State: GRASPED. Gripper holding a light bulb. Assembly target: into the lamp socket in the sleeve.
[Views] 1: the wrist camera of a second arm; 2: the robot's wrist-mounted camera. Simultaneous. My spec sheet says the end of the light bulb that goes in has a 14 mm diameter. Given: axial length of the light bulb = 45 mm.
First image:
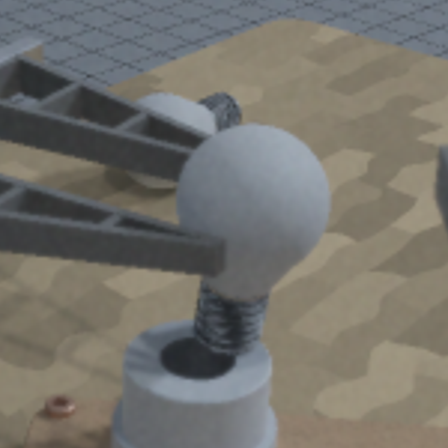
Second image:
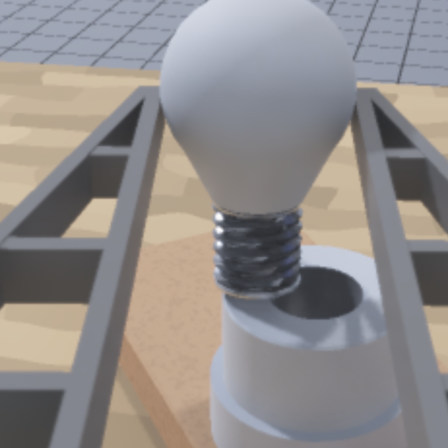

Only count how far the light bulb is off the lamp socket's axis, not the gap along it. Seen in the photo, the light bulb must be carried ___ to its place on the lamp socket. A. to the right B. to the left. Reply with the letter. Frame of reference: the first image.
B

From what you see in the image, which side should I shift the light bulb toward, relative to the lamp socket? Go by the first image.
The left

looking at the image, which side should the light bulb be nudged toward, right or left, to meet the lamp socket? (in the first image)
left

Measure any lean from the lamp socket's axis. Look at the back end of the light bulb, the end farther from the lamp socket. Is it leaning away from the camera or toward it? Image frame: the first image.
Toward it

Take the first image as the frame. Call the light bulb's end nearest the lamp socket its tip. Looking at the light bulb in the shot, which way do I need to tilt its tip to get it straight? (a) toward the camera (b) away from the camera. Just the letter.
a

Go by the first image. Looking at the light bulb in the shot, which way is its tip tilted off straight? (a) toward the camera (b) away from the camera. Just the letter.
b

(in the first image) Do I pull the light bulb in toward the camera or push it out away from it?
Pull it in toward the camera, 7.3 mm.

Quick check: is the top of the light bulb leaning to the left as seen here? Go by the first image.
No.

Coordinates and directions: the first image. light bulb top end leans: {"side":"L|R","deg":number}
{"side":"R","deg":6}

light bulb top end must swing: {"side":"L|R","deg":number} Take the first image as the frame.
{"side":"L","deg":6}
